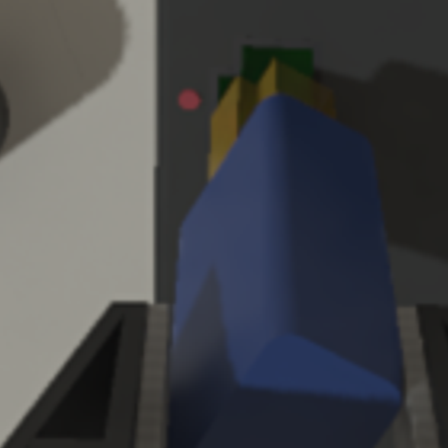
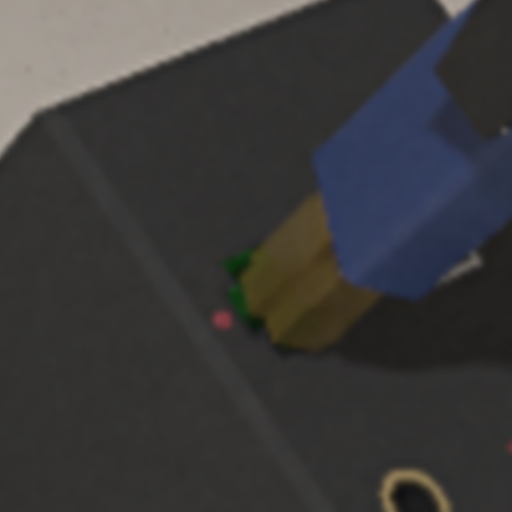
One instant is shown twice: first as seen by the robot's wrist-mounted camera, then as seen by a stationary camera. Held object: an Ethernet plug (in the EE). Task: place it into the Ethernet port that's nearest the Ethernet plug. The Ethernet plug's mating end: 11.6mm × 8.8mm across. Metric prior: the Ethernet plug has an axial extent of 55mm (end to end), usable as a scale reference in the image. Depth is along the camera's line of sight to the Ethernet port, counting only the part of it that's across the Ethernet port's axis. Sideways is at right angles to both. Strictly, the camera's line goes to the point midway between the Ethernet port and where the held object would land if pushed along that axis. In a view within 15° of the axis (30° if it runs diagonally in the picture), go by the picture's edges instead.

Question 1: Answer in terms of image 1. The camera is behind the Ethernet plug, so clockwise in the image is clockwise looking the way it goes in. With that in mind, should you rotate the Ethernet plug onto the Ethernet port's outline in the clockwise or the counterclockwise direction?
Rotate it in the counterclockwise direction.
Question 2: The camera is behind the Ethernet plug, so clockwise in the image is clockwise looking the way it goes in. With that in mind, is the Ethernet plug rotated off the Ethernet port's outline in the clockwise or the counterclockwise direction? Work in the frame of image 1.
It's rotated off in the clockwise direction.
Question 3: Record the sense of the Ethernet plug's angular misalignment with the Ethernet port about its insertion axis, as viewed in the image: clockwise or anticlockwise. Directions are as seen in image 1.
clockwise
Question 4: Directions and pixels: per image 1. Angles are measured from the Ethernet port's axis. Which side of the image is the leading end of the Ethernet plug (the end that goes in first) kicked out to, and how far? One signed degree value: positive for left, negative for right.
5°
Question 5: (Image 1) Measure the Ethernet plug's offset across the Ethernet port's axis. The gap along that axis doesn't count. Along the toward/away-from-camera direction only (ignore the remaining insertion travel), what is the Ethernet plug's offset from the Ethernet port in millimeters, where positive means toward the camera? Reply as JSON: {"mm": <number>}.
{"mm": -1.5}
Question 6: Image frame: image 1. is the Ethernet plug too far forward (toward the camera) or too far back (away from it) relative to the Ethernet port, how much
too far back, 1.5 mm
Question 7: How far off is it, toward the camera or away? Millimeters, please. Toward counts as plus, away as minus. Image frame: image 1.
-1.5 mm
